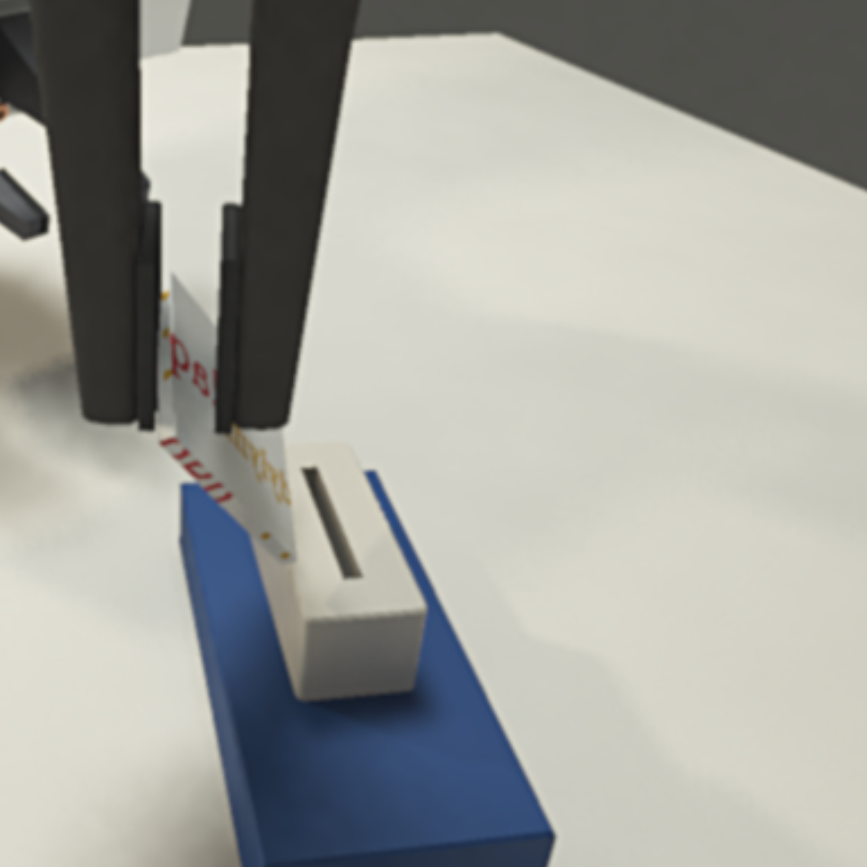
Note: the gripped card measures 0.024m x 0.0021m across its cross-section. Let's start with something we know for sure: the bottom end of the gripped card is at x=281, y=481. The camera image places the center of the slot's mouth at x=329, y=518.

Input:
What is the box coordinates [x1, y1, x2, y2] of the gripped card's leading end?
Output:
[267, 406, 298, 566]
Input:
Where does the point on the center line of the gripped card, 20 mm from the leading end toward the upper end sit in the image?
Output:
x=213, y=405
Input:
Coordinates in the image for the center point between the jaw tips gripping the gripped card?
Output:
x=186, y=399
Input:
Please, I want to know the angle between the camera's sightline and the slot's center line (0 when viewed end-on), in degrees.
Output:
52
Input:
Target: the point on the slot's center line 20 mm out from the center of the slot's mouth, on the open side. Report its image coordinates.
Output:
x=342, y=396
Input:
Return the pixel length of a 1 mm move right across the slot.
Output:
7.3
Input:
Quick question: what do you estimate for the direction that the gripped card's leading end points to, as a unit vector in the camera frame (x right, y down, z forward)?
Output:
[0.47, 0.56, 0.68]
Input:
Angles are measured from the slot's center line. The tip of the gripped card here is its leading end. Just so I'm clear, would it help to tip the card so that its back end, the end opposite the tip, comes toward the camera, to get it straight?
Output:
No
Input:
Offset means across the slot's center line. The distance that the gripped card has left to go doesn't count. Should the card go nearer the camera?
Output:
No
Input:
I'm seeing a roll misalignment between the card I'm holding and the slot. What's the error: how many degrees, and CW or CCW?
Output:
11° CW
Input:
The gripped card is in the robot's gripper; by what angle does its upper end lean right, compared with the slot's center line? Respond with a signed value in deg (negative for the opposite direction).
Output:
-25
